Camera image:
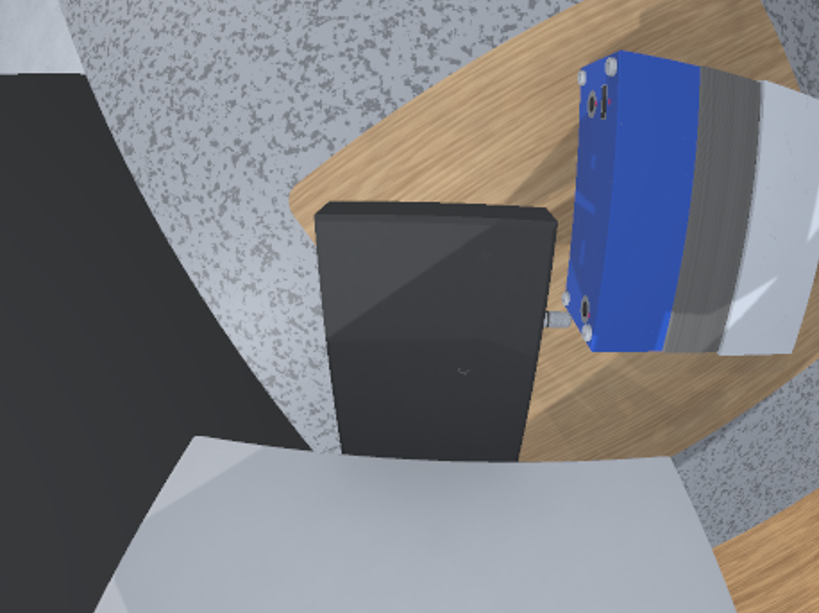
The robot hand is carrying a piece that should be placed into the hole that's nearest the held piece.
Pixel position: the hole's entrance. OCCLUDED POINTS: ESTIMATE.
[584, 309]
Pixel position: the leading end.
[570, 319]
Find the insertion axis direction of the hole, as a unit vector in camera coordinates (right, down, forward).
[1.00, 0.02, -0.05]
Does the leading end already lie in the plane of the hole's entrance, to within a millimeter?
No
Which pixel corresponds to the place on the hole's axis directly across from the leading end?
[564, 309]
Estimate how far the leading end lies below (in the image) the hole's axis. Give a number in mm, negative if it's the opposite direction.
4.3
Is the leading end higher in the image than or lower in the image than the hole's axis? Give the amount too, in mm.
Lower, 4.3 mm
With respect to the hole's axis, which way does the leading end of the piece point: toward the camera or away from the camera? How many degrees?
Can't tell exactly from this view: somewhere between 25° toward and 4° away. A closer look or another angle would help.
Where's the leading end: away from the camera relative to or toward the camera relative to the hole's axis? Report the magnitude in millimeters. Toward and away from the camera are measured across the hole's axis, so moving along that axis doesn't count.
Hard to tell from this view: somewhere between 11.0 mm toward and 0.0 mm. I'd look again from closer, or from another side.
